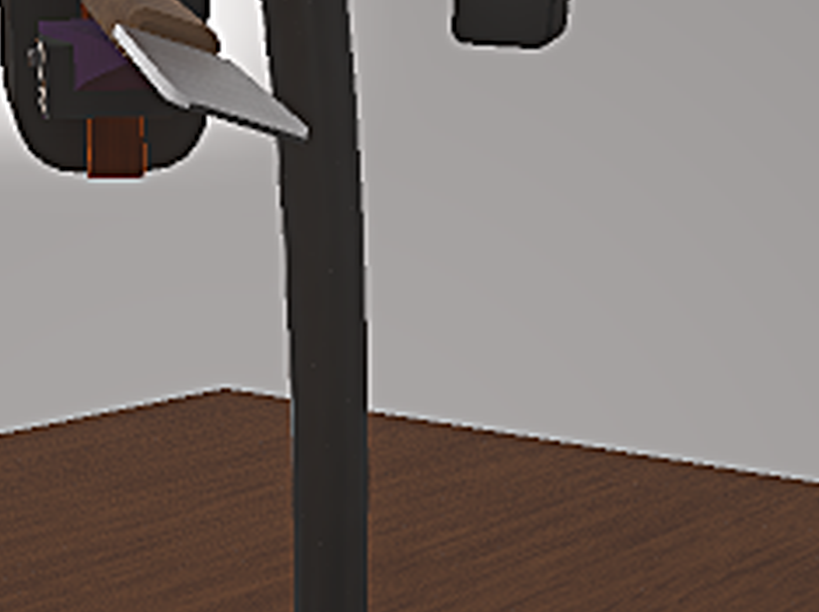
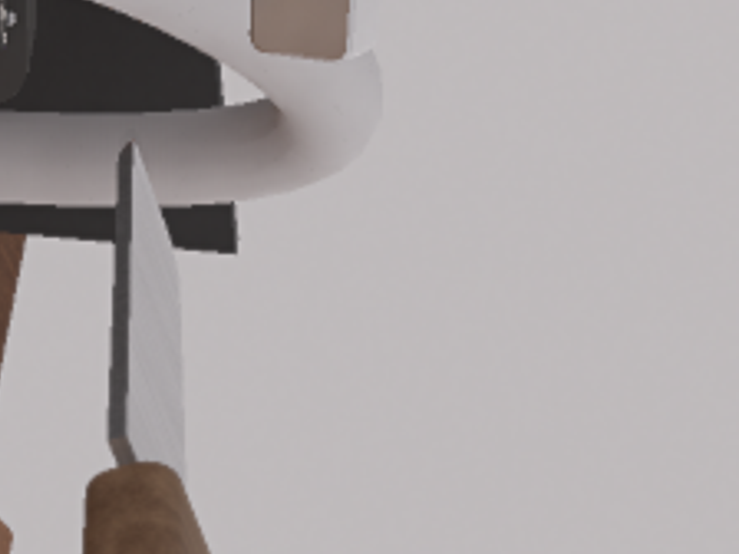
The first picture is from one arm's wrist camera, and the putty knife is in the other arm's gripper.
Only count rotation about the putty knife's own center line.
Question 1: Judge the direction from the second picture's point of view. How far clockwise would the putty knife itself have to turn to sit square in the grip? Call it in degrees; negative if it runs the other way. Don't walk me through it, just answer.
18
